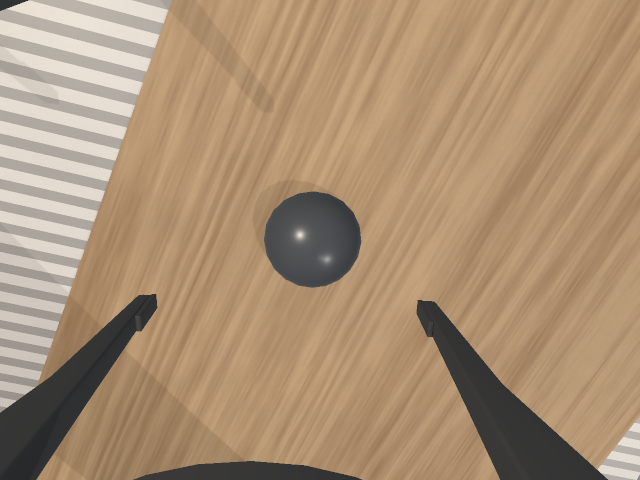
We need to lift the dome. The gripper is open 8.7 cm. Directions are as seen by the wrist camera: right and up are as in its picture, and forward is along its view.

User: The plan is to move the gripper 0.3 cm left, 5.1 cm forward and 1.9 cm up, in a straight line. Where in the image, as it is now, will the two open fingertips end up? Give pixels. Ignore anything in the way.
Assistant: [188, 243] and [386, 248]

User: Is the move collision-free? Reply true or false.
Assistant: true
